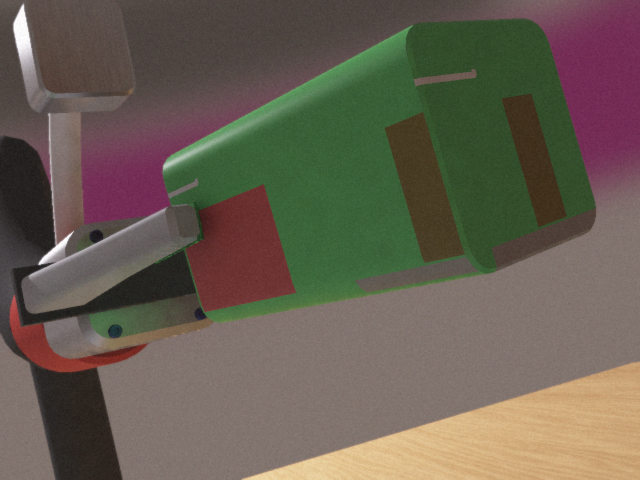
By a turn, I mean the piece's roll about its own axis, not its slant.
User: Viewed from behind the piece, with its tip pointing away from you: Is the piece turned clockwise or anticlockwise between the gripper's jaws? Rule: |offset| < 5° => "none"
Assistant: Clockwise

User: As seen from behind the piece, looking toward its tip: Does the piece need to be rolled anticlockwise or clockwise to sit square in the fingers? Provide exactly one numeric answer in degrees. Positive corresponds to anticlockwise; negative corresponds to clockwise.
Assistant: 6

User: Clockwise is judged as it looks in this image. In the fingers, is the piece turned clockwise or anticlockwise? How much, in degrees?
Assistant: Anticlockwise, 6°

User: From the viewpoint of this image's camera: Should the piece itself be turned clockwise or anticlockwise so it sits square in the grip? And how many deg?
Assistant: Clockwise, 6°
